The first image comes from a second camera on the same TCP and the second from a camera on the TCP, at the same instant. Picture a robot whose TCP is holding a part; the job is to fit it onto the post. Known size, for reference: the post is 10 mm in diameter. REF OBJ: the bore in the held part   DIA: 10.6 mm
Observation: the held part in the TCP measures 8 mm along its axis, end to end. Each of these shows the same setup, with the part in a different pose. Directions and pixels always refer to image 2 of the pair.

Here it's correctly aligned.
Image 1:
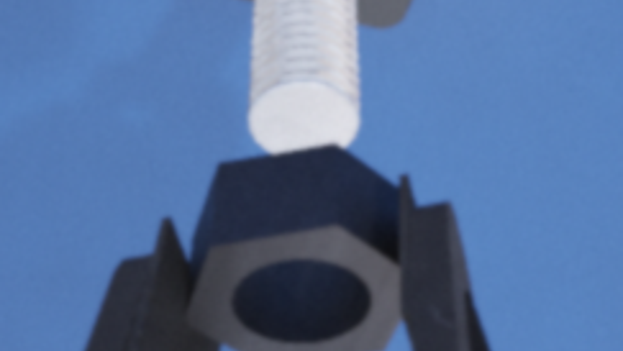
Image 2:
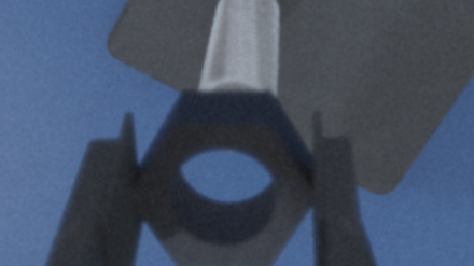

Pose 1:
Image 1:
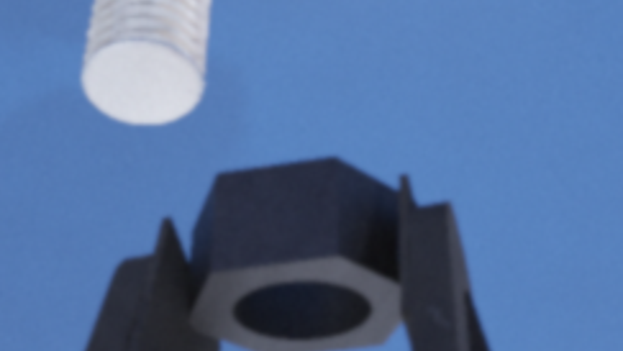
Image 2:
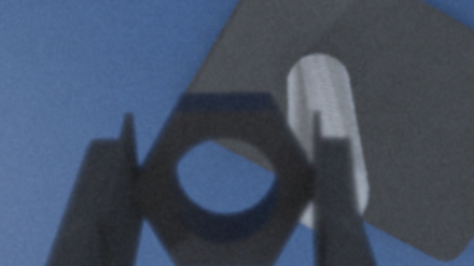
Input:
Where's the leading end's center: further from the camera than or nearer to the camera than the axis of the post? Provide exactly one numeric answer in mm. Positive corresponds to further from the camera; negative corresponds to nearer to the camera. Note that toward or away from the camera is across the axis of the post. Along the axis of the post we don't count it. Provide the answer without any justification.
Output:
-8.2
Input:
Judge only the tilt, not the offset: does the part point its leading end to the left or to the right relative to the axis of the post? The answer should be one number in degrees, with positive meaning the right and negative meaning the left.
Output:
-2
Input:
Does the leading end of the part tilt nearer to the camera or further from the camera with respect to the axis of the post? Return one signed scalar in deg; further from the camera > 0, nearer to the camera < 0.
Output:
9
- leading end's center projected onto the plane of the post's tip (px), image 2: [231, 131]
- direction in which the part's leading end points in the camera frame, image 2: [-0.05, -0.11, 0.99]
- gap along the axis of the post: 9.0 mm

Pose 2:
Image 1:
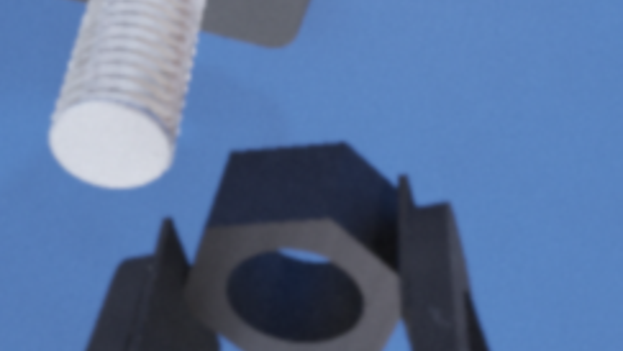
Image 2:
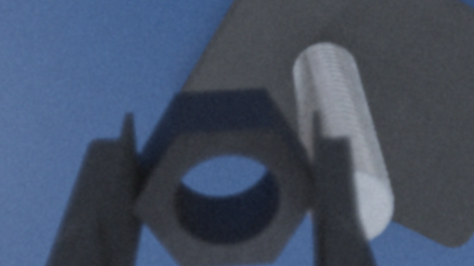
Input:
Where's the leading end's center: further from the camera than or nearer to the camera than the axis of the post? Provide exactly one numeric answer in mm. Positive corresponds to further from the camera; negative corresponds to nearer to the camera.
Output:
-9.6
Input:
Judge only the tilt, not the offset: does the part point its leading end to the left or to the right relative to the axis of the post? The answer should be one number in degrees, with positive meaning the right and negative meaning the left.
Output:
-5
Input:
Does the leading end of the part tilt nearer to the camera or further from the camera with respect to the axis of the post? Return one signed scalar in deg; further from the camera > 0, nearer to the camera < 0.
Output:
-4
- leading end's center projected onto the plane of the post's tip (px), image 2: [222, 144]
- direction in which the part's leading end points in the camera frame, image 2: [-0.14, -0.39, 0.91]
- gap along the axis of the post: 2.3 mm

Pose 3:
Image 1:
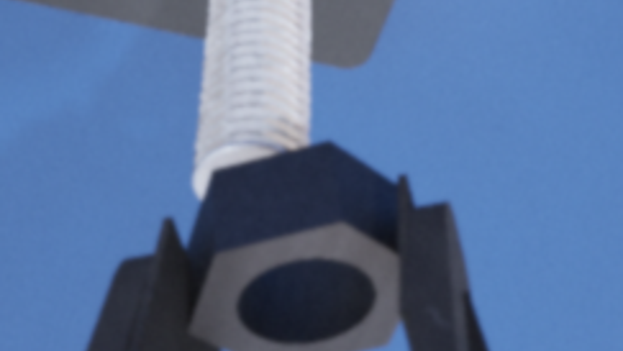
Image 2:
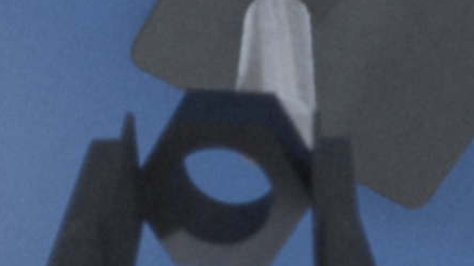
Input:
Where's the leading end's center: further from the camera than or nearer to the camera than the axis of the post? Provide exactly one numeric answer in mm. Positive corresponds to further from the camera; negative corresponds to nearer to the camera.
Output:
1.0
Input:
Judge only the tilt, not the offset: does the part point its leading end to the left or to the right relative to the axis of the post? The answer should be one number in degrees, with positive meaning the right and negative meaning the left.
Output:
6
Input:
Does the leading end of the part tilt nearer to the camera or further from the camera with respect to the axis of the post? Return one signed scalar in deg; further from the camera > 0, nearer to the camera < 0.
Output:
1
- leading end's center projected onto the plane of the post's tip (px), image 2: [235, 138]
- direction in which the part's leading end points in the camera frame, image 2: [0.09, -0.28, 0.96]
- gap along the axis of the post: 4.8 mm
